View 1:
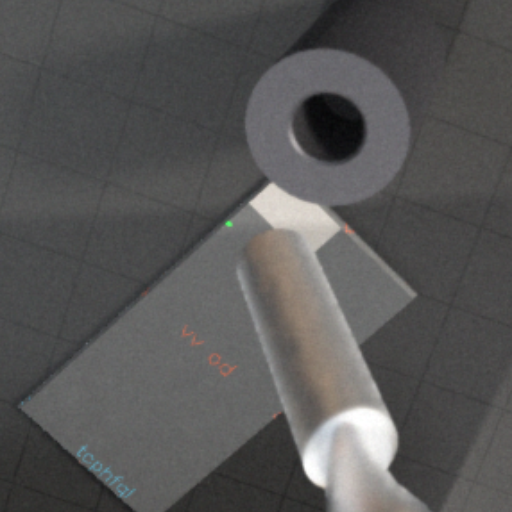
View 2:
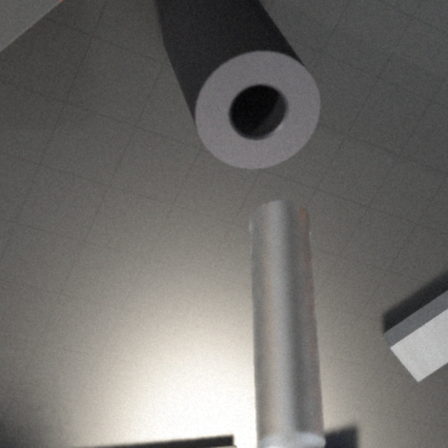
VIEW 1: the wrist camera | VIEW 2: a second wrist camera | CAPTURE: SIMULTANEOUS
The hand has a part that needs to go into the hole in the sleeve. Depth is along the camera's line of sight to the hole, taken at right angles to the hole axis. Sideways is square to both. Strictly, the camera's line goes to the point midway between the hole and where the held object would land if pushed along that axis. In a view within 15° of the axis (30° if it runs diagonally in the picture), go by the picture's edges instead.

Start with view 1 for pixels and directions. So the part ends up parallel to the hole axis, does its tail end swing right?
no
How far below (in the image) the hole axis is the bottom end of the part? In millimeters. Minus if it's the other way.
4.0
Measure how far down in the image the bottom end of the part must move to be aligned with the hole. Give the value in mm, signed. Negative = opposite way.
-4.0
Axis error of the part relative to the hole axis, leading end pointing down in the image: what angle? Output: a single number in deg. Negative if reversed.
-8
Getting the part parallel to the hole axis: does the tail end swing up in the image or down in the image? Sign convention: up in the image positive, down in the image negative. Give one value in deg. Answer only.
8
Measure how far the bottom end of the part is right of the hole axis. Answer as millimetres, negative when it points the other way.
0.5
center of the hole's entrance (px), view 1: x=327, y=128
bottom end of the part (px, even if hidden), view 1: x=274, y=258
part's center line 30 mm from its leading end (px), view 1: x=353, y=455
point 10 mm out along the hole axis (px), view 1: x=308, y=156
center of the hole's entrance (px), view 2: x=259, y=112
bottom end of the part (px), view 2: x=279, y=213
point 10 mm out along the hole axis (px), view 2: x=275, y=142
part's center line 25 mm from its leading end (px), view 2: x=288, y=405
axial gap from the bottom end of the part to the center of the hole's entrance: 28.1 mm
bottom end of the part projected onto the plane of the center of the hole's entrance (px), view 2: x=232, y=115
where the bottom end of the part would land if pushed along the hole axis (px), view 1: x=333, y=161
